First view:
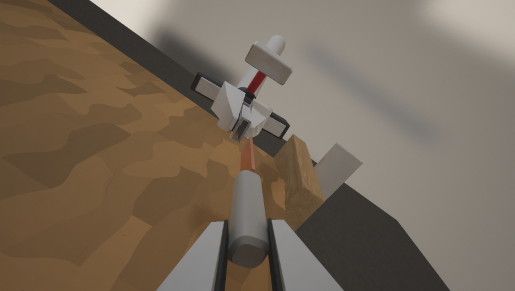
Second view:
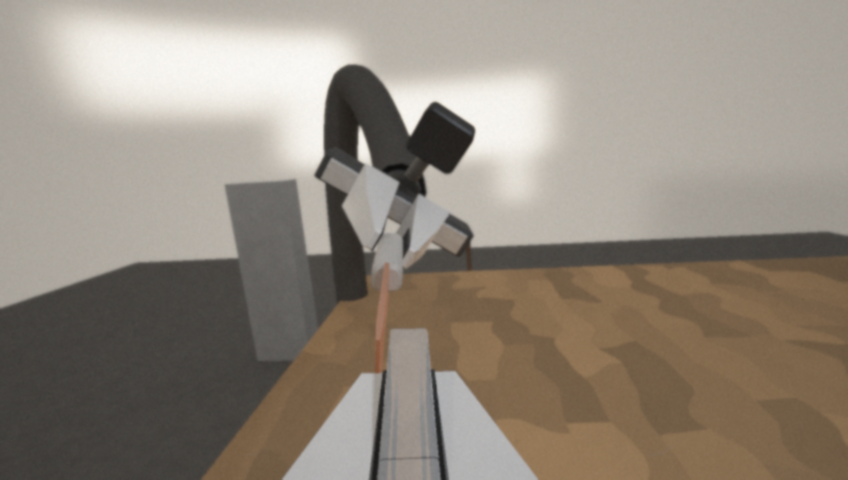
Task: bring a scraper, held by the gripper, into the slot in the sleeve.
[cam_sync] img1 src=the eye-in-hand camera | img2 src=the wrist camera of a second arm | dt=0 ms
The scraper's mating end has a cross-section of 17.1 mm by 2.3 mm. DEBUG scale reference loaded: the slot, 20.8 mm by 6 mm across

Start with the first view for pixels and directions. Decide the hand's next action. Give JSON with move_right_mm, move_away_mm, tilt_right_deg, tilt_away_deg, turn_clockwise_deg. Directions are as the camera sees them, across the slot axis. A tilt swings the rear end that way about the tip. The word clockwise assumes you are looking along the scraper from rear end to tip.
{"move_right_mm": -6.1, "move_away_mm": -9.2, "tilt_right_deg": 0, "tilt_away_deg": -1, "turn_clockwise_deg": 3}
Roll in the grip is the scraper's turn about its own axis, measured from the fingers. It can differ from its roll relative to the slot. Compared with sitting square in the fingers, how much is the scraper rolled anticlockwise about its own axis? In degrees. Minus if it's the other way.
-27.3
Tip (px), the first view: (246, 143)
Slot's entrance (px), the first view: (240, 130)
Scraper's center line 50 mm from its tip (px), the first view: (247, 169)
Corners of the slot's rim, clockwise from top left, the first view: (242, 119), (248, 122), (237, 141), (231, 138)
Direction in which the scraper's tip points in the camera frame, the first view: [-0.07, -0.35, 0.93]
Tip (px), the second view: (377, 362)
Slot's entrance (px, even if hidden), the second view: (408, 366)
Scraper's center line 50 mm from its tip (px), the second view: (385, 292)
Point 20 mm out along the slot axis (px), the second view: (408, 328)
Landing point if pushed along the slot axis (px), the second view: (374, 383)
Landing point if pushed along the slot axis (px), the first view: (246, 140)
